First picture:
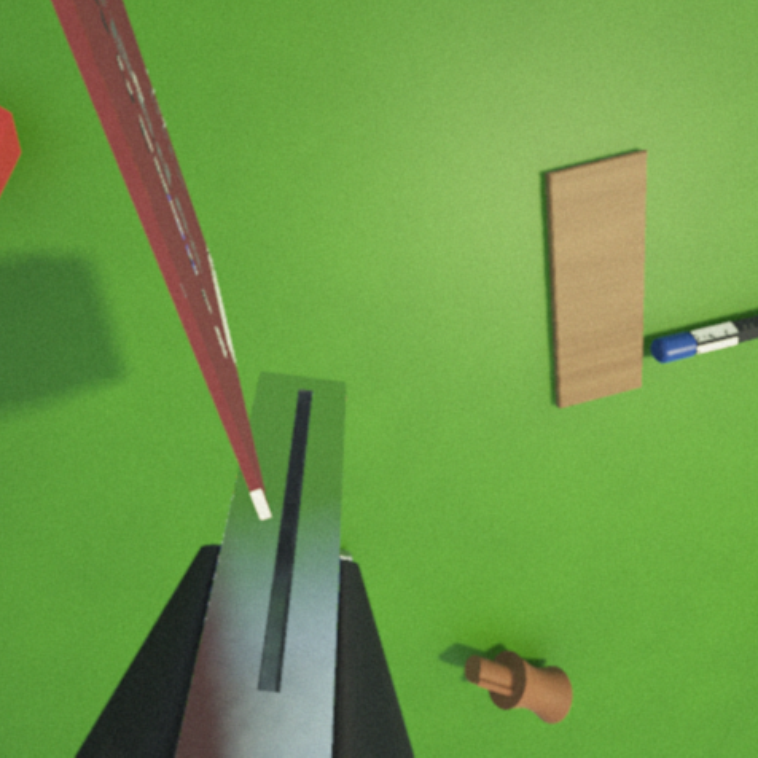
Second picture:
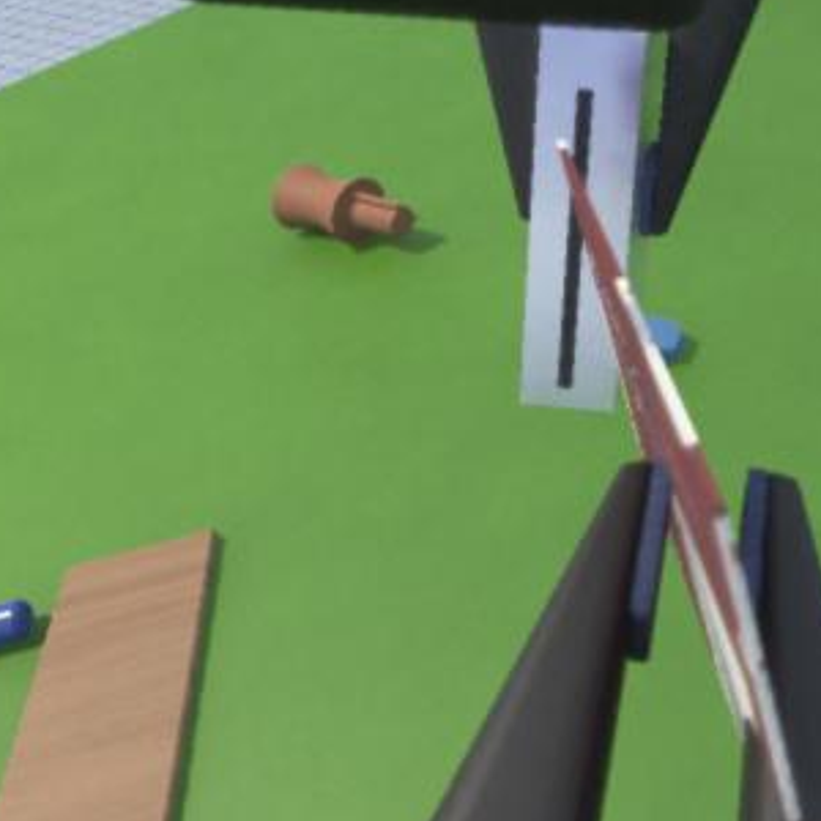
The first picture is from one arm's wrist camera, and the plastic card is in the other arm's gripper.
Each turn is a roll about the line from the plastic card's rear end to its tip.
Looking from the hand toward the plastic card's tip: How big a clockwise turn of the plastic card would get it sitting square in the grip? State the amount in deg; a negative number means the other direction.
17
